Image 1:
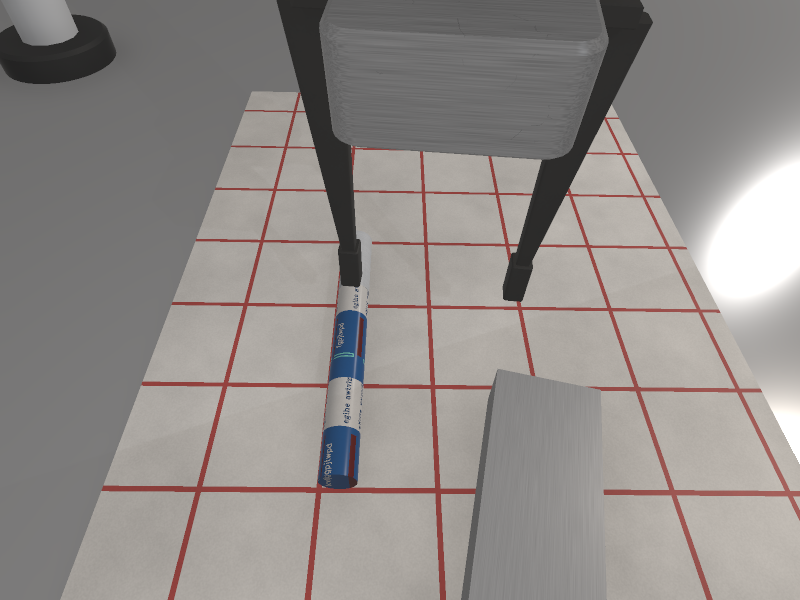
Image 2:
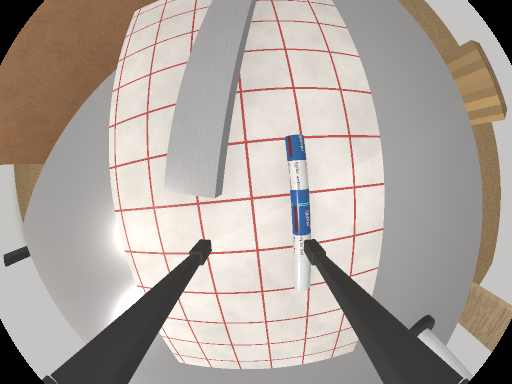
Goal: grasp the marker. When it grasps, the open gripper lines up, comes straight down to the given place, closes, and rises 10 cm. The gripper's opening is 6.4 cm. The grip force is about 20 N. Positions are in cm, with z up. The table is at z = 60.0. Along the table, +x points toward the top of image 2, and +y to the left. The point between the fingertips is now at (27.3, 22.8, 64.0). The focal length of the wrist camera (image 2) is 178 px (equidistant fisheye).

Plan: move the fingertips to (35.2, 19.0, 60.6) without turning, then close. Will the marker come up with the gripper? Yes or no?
Yes

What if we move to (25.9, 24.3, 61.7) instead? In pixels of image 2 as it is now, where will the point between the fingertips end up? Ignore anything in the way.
(239, 251)

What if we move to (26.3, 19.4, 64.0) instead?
(305, 259)

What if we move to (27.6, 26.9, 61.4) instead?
(209, 230)

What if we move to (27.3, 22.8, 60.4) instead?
(257, 230)

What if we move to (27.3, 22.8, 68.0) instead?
(257, 279)

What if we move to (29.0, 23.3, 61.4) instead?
(251, 214)
